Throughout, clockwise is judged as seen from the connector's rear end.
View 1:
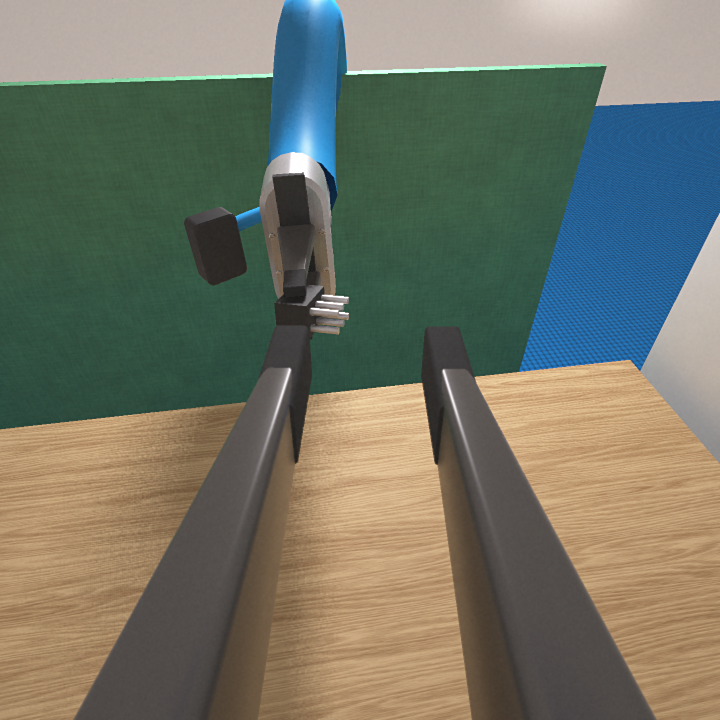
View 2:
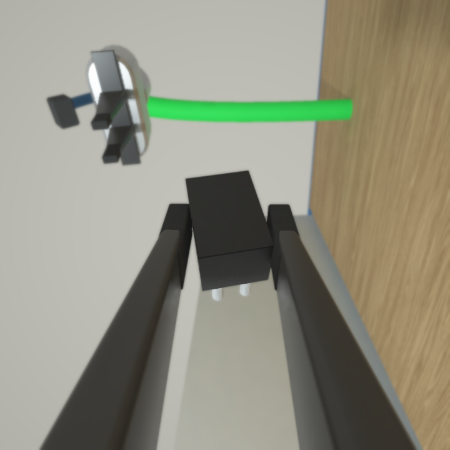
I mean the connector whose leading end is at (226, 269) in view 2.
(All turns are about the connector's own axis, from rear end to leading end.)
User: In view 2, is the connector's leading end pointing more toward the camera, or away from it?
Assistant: Away
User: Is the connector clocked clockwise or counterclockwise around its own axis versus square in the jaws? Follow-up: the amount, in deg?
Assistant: 11.3 degrees counterclockwise
